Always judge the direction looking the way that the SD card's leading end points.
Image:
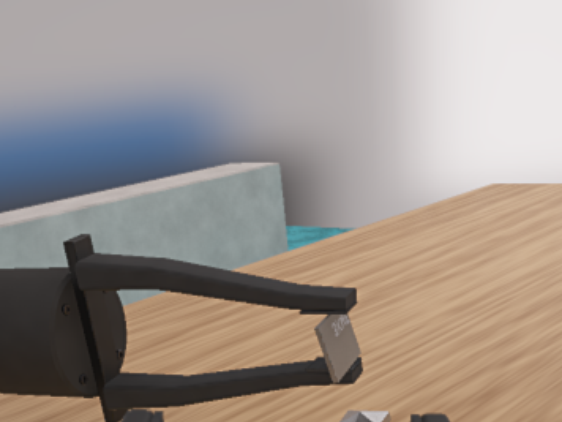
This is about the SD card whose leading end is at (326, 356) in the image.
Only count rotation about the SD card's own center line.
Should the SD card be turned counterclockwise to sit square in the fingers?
Yes
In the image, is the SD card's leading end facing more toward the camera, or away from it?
Toward
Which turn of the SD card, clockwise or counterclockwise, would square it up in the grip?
Counterclockwise
